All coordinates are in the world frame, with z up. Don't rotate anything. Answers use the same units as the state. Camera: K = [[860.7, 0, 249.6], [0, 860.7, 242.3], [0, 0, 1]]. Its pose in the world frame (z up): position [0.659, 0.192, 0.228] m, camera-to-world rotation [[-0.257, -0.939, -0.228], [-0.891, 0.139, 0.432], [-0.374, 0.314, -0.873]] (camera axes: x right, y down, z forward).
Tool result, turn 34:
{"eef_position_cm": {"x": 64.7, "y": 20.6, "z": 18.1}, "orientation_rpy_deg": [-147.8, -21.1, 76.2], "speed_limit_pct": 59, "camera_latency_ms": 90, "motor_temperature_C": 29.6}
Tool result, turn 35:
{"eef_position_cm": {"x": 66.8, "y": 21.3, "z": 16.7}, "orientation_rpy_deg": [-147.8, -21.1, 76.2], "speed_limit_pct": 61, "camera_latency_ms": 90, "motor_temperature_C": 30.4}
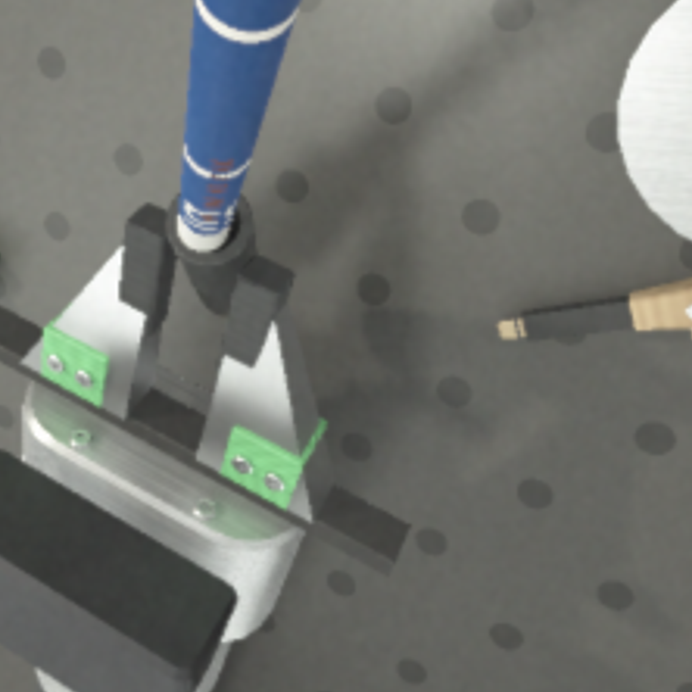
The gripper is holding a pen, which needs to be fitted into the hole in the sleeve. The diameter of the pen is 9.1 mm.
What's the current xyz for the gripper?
{"x": 66.8, "y": 21.3, "z": 16.7}
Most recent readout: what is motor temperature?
30.4 C
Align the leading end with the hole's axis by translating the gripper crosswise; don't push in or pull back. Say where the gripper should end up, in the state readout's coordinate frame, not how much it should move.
{"x": 66.9, "y": 21.2, "z": 16.6}
